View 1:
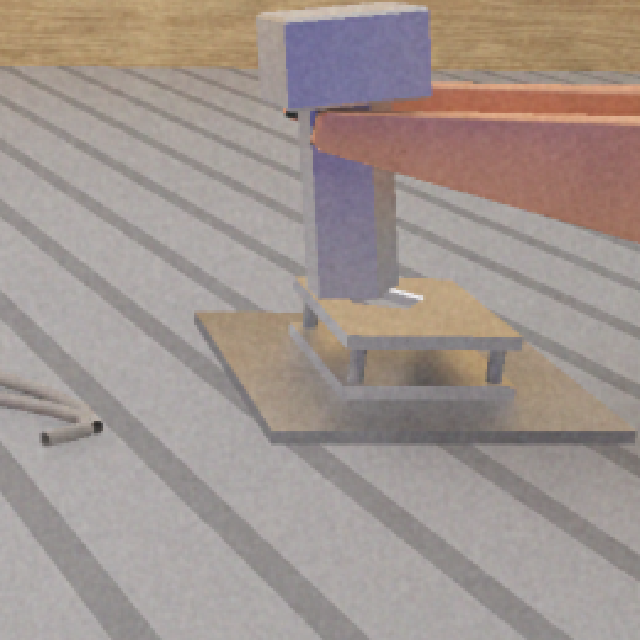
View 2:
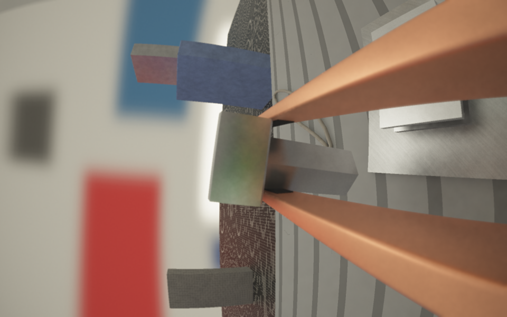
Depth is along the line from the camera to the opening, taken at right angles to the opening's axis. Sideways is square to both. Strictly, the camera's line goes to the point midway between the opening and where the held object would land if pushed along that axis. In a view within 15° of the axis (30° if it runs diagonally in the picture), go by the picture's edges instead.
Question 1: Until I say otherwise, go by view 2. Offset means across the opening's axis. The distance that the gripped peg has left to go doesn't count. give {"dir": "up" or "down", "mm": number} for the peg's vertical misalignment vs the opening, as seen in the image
{"dir": "down", "mm": 80.6}

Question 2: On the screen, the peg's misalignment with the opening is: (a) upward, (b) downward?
(b) downward

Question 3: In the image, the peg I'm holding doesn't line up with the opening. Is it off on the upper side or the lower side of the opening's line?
lower

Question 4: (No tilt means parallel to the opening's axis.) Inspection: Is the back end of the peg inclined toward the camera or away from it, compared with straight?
The back end is inclined 8° away from the camera.

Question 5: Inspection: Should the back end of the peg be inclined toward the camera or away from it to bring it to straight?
The back end should be inclined 8° toward the camera.

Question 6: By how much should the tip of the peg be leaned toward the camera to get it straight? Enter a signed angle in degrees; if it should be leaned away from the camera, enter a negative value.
-8°

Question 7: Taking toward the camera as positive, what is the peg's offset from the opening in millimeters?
-1.7 mm
